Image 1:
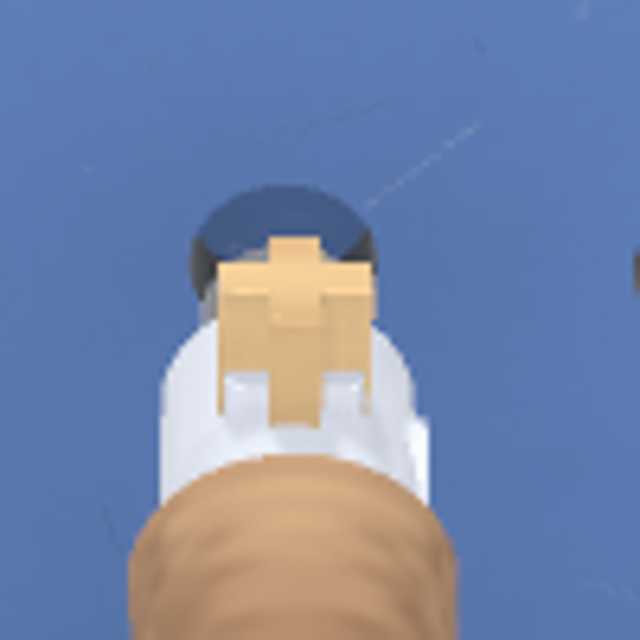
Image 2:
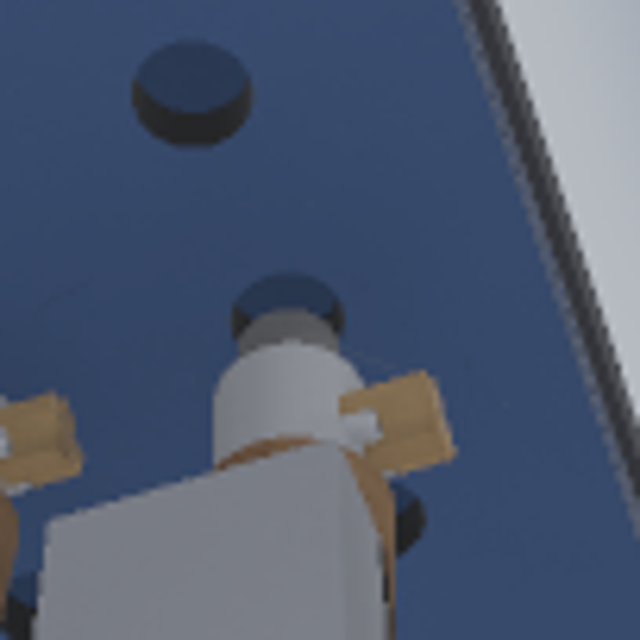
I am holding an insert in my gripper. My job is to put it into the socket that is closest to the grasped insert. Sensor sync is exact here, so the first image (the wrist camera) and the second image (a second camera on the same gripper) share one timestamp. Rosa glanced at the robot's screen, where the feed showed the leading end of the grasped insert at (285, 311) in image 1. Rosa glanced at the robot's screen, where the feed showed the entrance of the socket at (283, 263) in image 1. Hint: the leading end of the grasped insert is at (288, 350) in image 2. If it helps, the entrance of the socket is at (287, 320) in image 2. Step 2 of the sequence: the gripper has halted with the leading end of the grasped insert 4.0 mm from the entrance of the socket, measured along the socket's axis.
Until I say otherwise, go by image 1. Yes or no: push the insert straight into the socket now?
Yes. It's lined up and straight, so push it straight in.
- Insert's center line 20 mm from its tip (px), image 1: (292, 580)
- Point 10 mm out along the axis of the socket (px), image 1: (287, 387)
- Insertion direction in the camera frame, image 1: [0.01, -0.59, 0.81]
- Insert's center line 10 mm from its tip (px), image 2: (291, 428)
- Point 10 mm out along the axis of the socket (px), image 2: (290, 396)
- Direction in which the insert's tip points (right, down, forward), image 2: [0.02, -0.58, 0.82]
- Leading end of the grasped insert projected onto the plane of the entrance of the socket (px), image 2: (287, 321)
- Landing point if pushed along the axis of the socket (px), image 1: (283, 263)
